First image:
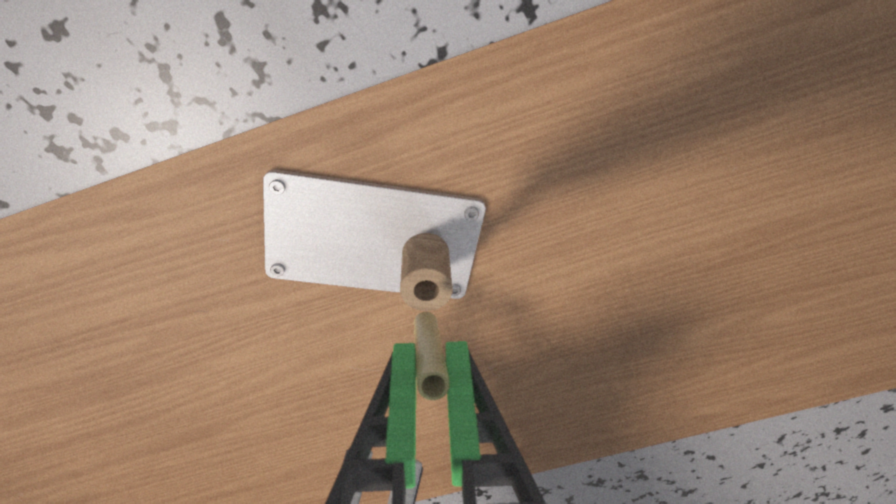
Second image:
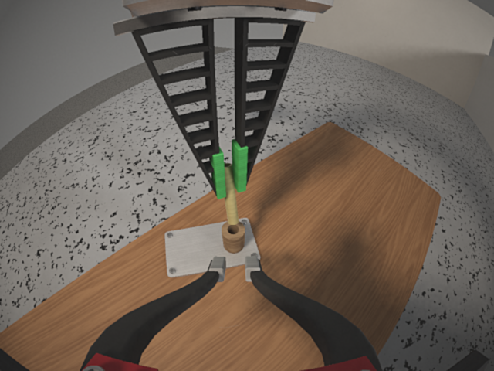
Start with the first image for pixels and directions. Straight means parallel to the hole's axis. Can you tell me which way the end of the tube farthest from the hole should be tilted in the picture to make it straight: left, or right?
Left
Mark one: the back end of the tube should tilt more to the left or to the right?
left
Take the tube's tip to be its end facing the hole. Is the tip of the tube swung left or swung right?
It's swung left.
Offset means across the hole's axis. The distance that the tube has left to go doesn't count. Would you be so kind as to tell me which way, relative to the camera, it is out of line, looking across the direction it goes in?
Away from the camera
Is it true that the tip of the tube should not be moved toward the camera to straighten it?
No
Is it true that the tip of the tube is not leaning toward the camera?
Yes
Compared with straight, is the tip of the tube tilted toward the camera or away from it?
The tip is tilted 20° away from the camera.
